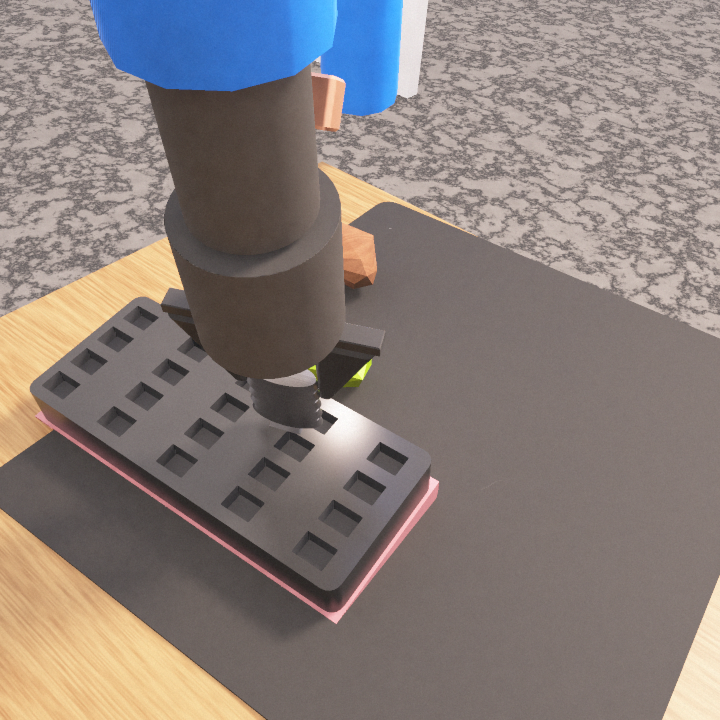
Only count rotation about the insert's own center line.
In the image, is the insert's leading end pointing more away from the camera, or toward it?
away
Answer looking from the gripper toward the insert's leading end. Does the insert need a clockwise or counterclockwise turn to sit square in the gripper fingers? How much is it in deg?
counterclockwise, 4.1°
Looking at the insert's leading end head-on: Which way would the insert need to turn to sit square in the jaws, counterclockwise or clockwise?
clockwise
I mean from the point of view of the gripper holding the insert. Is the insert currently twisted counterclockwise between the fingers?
no
